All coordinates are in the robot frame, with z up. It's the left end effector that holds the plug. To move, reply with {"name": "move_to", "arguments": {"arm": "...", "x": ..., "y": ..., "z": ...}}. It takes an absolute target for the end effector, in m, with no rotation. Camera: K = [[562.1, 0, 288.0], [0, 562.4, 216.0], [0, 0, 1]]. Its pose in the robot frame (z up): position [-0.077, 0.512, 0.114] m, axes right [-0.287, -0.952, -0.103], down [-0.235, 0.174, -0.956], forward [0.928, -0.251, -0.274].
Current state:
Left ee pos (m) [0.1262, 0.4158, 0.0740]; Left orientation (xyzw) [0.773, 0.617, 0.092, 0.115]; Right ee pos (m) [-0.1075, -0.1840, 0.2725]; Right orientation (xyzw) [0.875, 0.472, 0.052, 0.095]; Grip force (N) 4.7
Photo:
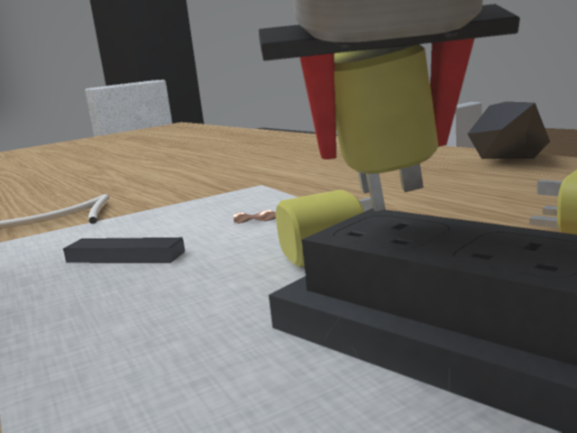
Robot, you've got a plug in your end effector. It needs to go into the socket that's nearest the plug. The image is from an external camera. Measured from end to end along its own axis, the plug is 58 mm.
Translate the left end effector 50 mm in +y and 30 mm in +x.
{"name": "move_to", "arguments": {"arm": "left", "x": 0.1562, "y": 0.4658, "z": 0.0740}}
